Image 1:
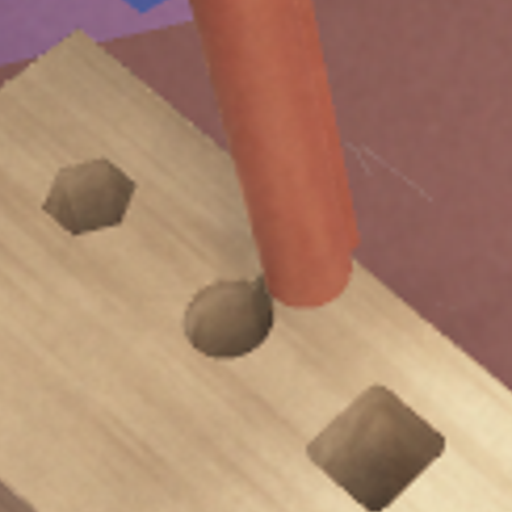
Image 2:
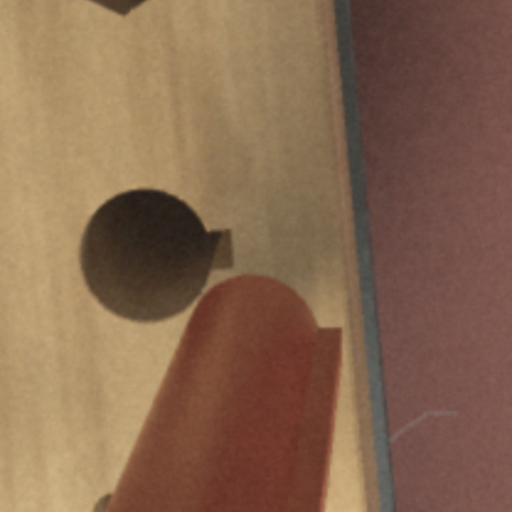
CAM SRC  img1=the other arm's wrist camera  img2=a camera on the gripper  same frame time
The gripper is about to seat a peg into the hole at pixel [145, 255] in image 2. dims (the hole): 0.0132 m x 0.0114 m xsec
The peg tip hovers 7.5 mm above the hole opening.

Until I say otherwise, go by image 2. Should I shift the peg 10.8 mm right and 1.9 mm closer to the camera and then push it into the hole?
Not yet. That move goes the wrong way. Roll the peg 6° counterclockwise, as seen from its tail end. Move the peg 10.8 mm left and 1.9 mm closer to the camera. Then slide it straight in.
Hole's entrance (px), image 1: [228, 317]
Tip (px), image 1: [308, 270]
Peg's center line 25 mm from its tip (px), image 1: [283, 166]
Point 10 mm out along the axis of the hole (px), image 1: [219, 279]
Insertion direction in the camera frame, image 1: [-0.05, 0.58, 0.81]
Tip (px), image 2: [252, 342]
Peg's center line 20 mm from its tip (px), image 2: [230, 418]
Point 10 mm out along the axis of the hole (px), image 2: [131, 285]
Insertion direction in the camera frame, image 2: [0.08, 0.01, 1.00]
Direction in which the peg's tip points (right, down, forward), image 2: [0.10, 0.02, 0.99]
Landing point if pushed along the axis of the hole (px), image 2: [257, 317]
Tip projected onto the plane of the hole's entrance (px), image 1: [313, 299]
